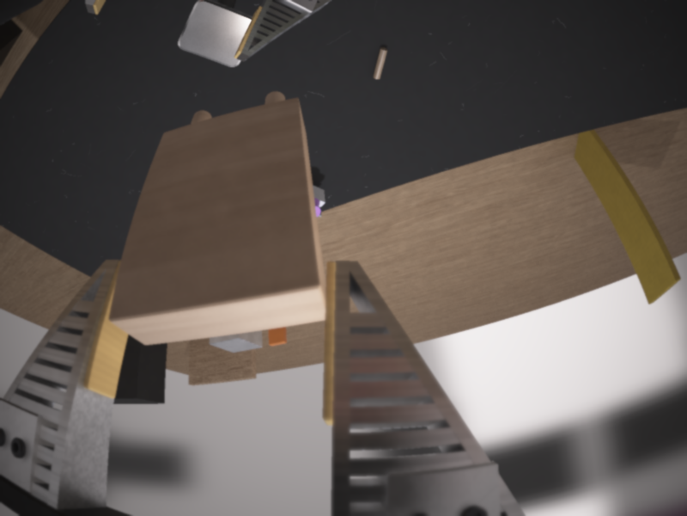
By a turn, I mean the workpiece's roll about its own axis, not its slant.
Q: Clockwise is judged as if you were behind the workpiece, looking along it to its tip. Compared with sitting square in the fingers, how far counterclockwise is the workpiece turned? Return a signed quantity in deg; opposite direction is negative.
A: 6
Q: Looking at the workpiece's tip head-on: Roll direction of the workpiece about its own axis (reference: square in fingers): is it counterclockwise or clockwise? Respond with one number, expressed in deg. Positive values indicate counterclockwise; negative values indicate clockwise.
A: -6
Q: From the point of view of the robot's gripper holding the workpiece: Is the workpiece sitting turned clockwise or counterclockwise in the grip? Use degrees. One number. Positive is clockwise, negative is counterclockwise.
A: -6
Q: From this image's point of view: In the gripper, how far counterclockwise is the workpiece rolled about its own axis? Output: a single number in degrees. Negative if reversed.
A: 6
